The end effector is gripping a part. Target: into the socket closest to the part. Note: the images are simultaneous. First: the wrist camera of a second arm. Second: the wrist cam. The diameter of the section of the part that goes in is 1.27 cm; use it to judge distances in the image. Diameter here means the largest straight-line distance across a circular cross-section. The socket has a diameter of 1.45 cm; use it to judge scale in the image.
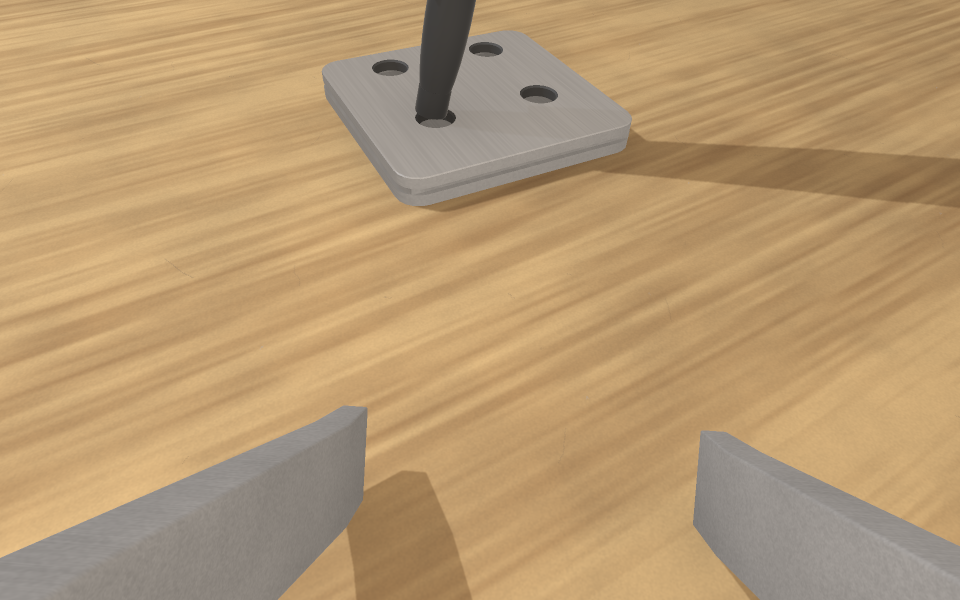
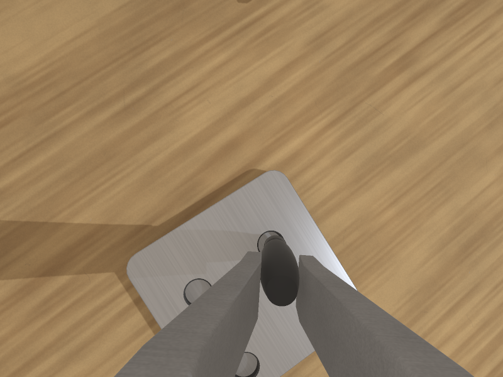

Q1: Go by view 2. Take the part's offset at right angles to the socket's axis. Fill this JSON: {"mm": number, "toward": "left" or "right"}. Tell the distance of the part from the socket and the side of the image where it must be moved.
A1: {"mm": 2.0, "toward": "left"}

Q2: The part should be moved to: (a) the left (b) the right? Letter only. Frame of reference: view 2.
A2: a

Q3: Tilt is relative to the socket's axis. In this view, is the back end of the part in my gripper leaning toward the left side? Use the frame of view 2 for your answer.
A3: Yes

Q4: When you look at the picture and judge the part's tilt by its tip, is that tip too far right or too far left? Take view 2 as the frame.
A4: The tip is too far right.

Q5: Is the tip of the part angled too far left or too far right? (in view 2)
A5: Too far right

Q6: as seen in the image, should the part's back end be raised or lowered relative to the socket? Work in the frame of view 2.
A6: it should be raised.
